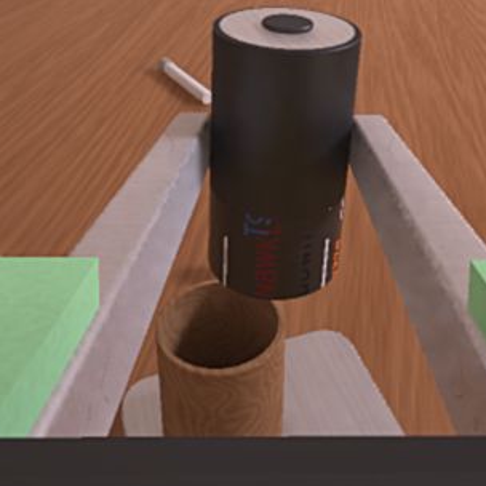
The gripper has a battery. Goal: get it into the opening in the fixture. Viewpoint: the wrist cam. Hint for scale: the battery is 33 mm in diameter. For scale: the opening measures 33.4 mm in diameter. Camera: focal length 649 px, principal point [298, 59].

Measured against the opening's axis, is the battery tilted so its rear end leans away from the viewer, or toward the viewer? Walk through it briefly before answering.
If it were straight, the battery would be seen about 51° from end-on
It's seen about 53° from end-on
Its rear end leans 53 - 51 = 2° away from the viewer, so its tip points toward the viewer
Final answer: Away

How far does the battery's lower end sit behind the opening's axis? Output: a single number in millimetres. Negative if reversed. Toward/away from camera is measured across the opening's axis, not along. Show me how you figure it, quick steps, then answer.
Tip at [273, 256], opening at [221, 322]
Gap along the axis ≈ 32.9 mm
Pushed straight in, it lands at [271, 355]
Its miss has a component of 34.9 px toward the viewer
Scale that way ≈ 2.75 px/mm
Offset = 34.9 / 2.75 = 12.7 mm
Final answer: -12.7

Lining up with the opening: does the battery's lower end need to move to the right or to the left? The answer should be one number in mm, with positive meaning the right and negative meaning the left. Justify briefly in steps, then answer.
Tip at [273, 256], opening at [221, 322]
Gap along the axis ≈ 32.9 mm
Pushed straight in, it lands at [271, 355]
Its miss has a component of 50.6 px to the right
Scale that way ≈ 3.59 px/mm
Offset = 50.6 / 3.59 = 14.1 mm
Final answer: -14.1

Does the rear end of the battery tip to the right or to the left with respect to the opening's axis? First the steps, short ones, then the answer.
Tip at [273, 256]
50 mm back along its center line: [284, 72]
If it were straight, that would be at [276, 75]
The difference has a component of 8.7 px to the right
At about 4.43 px/mm, that's 8.7 / 4.43 = 2.0 mm
Its rear end leans asin(2.0 / 50) = 2° that way, so its tip points to the left
Final answer: Right

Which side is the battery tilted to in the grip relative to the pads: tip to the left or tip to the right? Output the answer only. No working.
Left
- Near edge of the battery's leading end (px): [276, 301]
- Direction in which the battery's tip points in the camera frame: [-0.06, 0.94, 0.34]
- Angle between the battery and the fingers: 76°
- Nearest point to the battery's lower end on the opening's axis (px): [219, 227]
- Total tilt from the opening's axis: 3°
